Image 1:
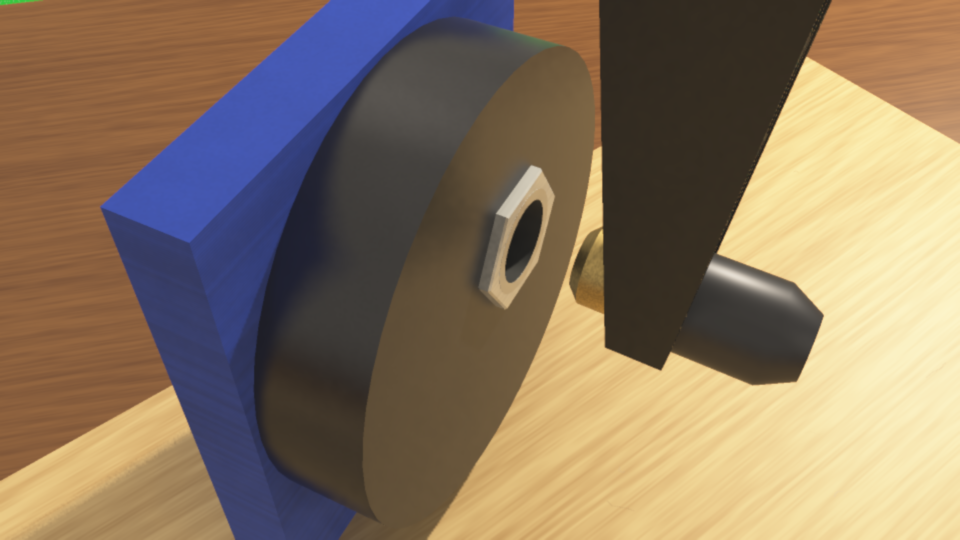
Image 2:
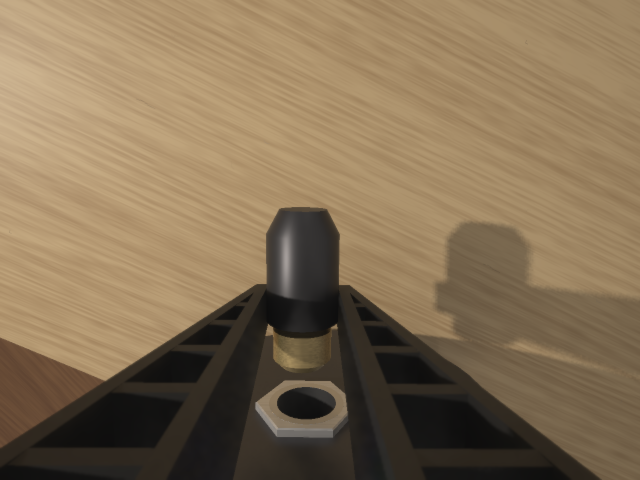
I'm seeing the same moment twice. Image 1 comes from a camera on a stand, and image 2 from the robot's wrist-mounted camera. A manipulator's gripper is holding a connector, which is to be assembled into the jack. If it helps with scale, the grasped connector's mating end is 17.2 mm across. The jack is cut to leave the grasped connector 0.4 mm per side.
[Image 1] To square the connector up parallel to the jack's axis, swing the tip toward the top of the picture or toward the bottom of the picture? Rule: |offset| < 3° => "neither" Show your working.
Tip at [581, 259]
30 mm back along its center line: [724, 315]
If it were straight, that would be at [726, 310]
The difference has a component of 4.9 px toward the bottom of the picture
At about 5.22 px/mm, that's 4.9 / 5.22 = 0.9 mm
Its rear end leans asin(0.9 / 30) = 2° that way, so its tip points toward the top of the picture
=> neither
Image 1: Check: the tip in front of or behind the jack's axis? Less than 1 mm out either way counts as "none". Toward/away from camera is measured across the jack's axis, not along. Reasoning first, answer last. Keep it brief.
Image 1: tip at [581, 259], jack at [524, 241]
Image 2: tip at [302, 364], jack at [306, 402]
Let g be the gap along the axis, d the offset away from image 1's camera, and s the offset downward in image 1
s ≈ -0.5 mm
In image 1 it looks 12.0 mm out along the axis: 0.96 g + 0.29 d = 12.0
In image 2 it looks -1.4 mm across the axis (right is positive): -0.65 d + 0.76 s = -1.4
Solving: g = 12.0 mm, d = 1.6 mm
=> Behind
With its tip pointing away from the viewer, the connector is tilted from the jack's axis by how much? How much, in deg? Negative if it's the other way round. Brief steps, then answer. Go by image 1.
If it were straight, the connector would be seen about 77° from end-on
It's seen about 79° from end-on
Its rear end leans 79 - 77 = 2° away from the viewer, so its tip points toward the viewer
=> -2
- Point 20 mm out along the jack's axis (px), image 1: [616, 274]
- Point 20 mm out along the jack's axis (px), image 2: [307, 341]
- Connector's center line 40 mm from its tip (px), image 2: [303, 232]
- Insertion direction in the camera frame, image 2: [-0.02, 0.98, 0.21]
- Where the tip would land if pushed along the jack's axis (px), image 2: [301, 400]
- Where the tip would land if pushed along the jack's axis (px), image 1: [527, 239]
